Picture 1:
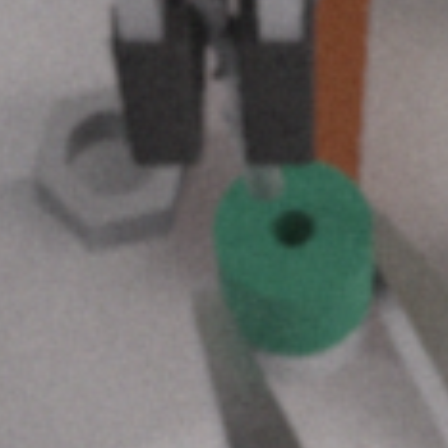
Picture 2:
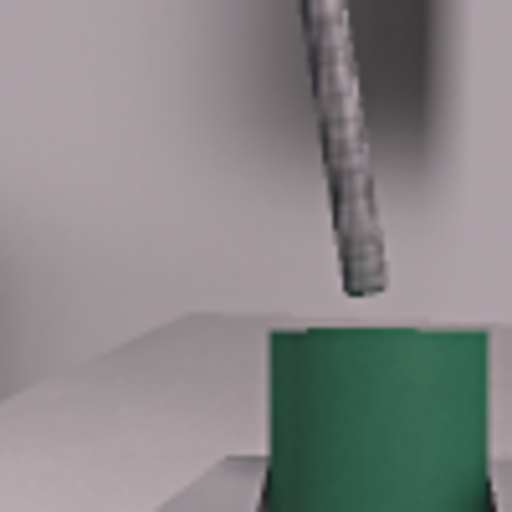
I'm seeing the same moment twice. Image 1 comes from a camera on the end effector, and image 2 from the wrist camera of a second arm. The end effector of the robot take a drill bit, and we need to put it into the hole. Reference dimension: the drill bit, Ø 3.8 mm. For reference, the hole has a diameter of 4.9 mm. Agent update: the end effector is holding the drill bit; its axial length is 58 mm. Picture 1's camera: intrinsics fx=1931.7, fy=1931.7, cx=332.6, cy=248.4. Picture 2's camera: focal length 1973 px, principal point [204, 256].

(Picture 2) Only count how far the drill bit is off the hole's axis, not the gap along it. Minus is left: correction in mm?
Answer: 0.9 mm
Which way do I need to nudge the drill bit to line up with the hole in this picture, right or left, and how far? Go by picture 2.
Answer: Right, 0.9 mm
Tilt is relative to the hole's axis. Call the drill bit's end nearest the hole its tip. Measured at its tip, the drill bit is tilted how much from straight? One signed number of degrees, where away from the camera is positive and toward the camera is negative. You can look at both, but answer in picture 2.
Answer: +9°
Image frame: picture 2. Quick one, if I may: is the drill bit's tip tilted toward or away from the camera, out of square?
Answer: Away
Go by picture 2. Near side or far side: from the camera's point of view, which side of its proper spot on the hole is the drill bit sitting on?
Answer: Far side
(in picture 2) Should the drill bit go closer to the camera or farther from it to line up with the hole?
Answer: Closer
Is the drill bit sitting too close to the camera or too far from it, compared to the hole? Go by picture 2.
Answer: Too far
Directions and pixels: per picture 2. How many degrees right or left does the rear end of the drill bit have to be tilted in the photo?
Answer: 9° right.
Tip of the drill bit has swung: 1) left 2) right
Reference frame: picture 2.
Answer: 2
